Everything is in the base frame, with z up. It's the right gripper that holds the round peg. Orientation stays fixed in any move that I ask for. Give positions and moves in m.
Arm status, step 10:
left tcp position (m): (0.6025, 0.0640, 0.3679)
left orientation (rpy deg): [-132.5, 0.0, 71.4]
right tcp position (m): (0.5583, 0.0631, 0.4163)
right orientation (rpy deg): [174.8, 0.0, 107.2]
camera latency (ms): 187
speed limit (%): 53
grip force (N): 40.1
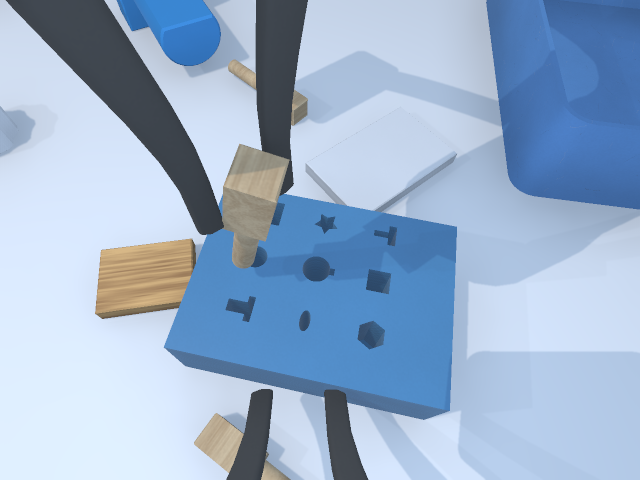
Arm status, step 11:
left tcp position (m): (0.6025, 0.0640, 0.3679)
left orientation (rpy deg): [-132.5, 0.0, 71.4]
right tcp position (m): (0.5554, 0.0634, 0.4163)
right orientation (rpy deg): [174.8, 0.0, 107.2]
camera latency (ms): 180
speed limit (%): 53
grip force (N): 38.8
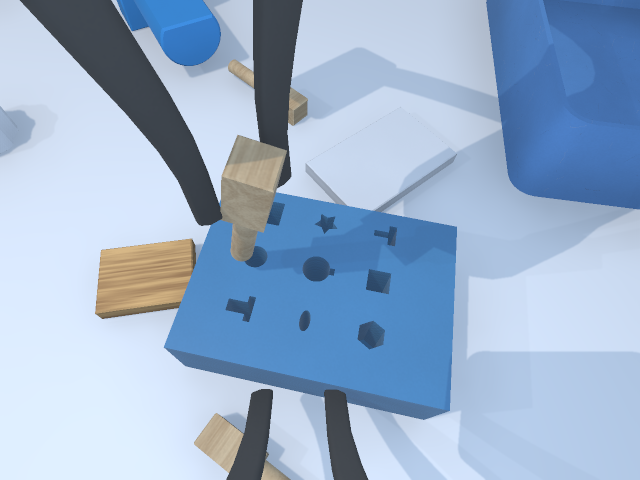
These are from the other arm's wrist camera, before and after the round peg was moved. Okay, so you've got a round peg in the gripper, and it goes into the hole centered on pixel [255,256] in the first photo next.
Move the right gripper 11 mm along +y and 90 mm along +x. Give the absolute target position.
(0.6454, 0.0744, 0.4163)
